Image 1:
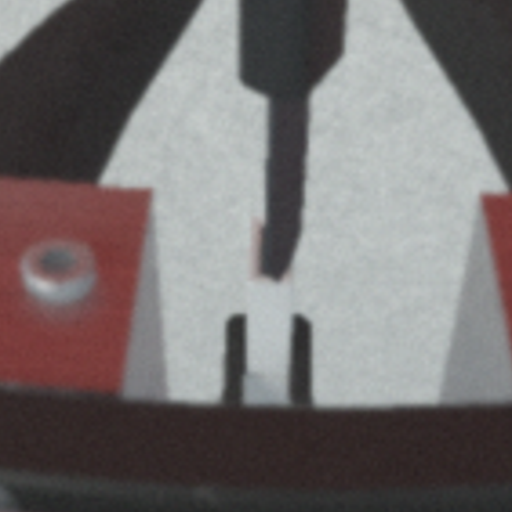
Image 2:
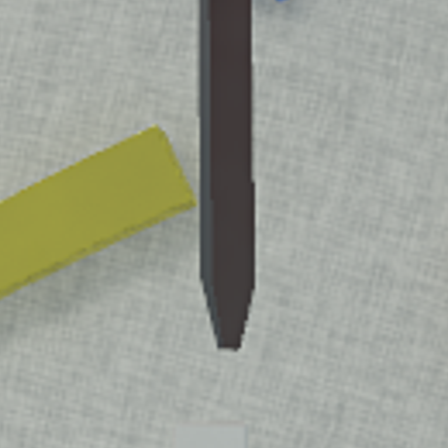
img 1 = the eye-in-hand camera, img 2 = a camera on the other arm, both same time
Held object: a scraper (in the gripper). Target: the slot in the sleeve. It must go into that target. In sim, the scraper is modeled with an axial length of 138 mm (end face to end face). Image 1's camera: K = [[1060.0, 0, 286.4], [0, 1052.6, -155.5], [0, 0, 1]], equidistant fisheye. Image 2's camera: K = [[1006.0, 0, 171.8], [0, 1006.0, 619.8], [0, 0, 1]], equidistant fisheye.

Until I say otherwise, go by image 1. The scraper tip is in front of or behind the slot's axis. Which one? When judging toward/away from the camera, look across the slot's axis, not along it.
In front

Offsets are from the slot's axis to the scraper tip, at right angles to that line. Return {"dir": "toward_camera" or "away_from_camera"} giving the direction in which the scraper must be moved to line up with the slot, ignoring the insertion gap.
{"dir": "away_from_camera"}

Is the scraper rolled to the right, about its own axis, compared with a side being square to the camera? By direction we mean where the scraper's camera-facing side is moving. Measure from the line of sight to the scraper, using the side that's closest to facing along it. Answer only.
No

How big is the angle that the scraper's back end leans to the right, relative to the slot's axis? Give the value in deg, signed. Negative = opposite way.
0

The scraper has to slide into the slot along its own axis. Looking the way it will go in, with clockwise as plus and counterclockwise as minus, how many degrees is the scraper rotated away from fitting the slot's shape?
+31°

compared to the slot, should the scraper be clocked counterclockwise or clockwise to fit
counterclockwise

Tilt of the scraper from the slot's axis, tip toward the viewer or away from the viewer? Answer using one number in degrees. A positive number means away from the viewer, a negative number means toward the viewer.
2

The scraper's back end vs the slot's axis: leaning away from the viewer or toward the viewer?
Toward
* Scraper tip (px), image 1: [281, 276]
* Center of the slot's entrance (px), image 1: [270, 248]
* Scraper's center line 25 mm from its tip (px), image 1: [286, 187]
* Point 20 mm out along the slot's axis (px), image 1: [272, 179]
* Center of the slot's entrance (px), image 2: [209, 424]
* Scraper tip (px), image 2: [228, 349]
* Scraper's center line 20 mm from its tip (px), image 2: [227, 186]
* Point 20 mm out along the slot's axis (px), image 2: [207, 276]
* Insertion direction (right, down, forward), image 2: [0.01, 0.99, 0.17]
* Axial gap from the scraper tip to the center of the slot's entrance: 8.6 mm
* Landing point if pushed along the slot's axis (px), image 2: [229, 421]
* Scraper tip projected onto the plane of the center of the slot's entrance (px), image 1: [280, 304]

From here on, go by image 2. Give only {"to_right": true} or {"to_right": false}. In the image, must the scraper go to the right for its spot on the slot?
{"to_right": false}

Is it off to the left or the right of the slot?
right
